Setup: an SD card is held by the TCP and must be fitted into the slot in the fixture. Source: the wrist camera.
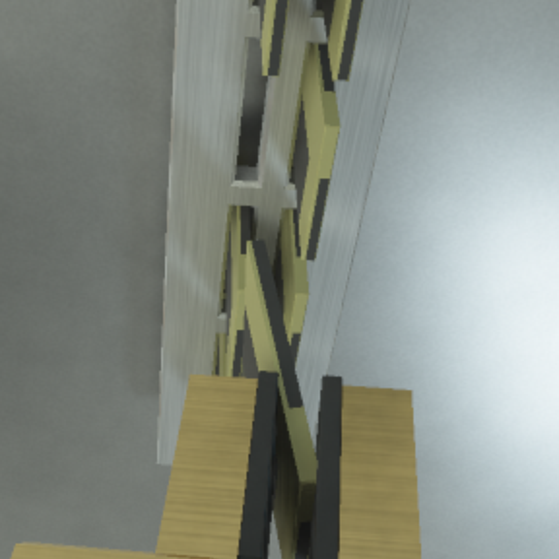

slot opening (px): x=253, y=117
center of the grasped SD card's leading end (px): x=252, y=303
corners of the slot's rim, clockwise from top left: x=249, y=41, x=275, y=43, x=257, y=184, x=234, y=183
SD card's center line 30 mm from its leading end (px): x=299, y=519
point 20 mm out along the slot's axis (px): x=257, y=197
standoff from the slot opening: 40.7 mm
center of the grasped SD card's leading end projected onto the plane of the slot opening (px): x=246, y=120
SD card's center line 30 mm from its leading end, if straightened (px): x=258, y=504

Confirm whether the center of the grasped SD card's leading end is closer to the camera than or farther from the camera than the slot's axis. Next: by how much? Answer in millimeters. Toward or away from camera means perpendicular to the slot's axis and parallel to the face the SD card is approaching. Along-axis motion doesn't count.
farther, 0.5 mm

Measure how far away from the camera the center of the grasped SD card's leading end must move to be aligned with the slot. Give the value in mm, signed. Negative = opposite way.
-0.5

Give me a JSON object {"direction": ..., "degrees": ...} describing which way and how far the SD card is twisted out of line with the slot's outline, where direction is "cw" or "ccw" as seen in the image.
{"direction": "ccw", "degrees": 5}

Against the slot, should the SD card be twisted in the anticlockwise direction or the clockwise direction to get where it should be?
clockwise

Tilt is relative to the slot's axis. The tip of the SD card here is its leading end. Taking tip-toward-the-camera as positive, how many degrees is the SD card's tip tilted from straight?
8 degrees

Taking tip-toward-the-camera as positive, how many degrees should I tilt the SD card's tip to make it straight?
-8 degrees

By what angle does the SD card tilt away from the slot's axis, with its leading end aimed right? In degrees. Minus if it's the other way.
-8
